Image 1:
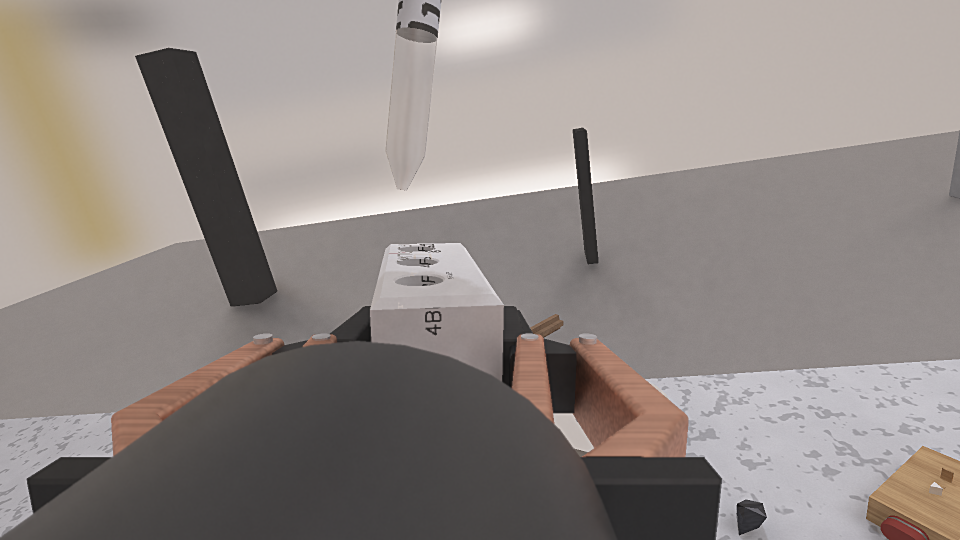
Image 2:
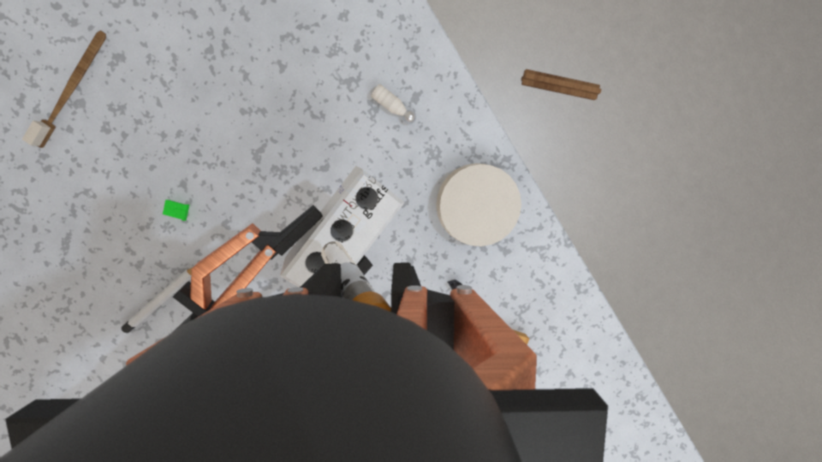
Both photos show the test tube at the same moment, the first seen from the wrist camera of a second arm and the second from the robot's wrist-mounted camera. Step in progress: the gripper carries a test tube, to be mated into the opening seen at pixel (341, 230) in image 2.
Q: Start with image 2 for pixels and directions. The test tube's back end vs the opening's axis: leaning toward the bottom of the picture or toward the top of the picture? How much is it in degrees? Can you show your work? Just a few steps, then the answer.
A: Tip at (329, 246)
50 mm back along its center line: (349, 279)
If it were straight, that would be at (333, 275)
The difference has a component of 4.9 px toward the bottom of the picture
At about 2.22 px/mm, that's 4.9 / 2.22 = 2.2 mm
Its back end leans asin(2.2 / 50) = 3° that way, so its tip points toward the top of the picture
=> Down, 3°
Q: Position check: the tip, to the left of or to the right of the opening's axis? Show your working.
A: Tip at (329, 246), opening at (341, 230)
Gap along the axis ≈ 24.6 mm
Pushed straight in, it lands at (328, 236)
Its miss has a component of 13.8 px to the left
Scale that way ≈ 1.67 px/mm
Offset = 13.8 / 1.67 = 8.3 mm
=> Left
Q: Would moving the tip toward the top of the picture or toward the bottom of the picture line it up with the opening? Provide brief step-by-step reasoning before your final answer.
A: Tip at (329, 246), opening at (341, 230)
Gap along the axis ≈ 24.6 mm
Pushed straight in, it lands at (328, 236)
Its miss has a component of 5.0 px toward the bottom of the picture
Scale that way ≈ 1.6 px/mm
Offset = 5.0 / 1.6 = 3.1 mm
=> Up
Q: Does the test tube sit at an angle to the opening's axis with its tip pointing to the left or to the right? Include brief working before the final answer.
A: Tip at (329, 246)
50 mm back along its center line: (349, 279)
If it were straight, that would be at (333, 275)
The difference has a component of 15.0 px to the right
At about 2.37 px/mm, that's 15.0 / 2.37 = 6.3 mm
Its back end leans asin(6.3 / 50) = 7° that way, so its tip points to the left
=> Left
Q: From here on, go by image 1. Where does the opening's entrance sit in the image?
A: (417, 261)
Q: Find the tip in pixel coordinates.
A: (401, 189)
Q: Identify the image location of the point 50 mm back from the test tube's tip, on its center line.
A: (418, 18)
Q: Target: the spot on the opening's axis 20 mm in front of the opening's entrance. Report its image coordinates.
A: (416, 202)
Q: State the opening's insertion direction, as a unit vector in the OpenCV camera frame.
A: [-0.01, 0.97, 0.23]
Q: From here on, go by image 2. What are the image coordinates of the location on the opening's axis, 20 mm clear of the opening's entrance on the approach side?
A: (344, 238)
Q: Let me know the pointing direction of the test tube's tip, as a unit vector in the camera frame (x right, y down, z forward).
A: [-0.36, -0.25, 0.90]
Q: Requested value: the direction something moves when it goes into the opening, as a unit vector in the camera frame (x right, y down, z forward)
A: [-0.24, -0.22, 0.95]
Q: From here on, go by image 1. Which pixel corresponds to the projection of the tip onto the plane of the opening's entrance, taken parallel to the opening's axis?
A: (404, 266)
